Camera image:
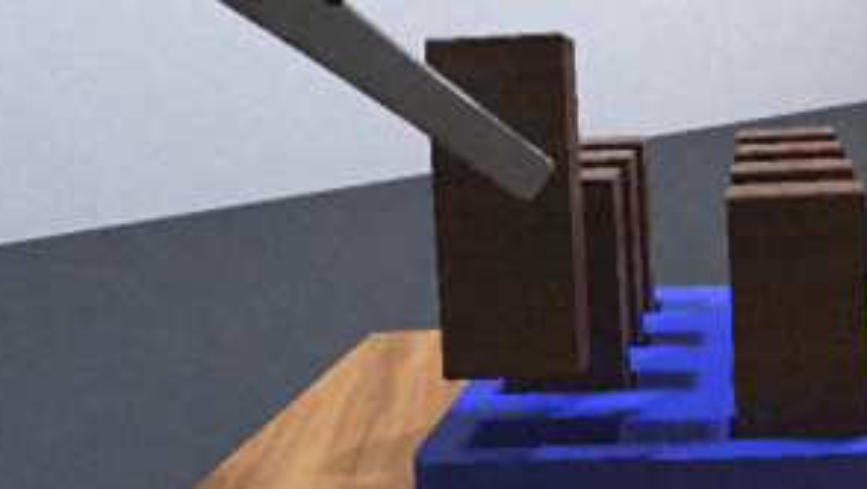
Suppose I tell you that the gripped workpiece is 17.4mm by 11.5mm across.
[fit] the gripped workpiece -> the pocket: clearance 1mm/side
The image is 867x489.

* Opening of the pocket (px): (544, 431)
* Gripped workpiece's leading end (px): (518, 372)
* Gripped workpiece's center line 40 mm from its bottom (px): (502, 64)
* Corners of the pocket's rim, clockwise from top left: (479, 420), (622, 415), (613, 443), (460, 448)
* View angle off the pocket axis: 75°
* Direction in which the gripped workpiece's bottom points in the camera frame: [0.04, 1.00, 0.08]
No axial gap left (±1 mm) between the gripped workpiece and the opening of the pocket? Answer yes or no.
No
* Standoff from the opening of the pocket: 8.0 mm
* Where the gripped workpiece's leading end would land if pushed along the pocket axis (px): (522, 432)
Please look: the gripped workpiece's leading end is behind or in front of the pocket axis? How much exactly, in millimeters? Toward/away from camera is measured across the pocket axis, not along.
Behind, 0.4 mm
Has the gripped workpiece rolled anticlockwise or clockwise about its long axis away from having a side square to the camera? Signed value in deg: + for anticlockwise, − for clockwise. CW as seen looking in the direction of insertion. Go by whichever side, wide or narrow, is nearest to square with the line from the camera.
-10
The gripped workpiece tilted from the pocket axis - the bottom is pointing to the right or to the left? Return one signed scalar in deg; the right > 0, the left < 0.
-1
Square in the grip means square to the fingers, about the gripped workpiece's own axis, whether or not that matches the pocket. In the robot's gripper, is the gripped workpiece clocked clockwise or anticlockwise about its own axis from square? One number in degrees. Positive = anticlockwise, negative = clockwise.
-10
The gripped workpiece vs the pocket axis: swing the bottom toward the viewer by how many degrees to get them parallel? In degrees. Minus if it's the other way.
-5
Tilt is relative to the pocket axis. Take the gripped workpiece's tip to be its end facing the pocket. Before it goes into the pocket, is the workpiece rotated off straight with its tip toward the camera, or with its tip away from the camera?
It's rotated with its tip toward the camera.
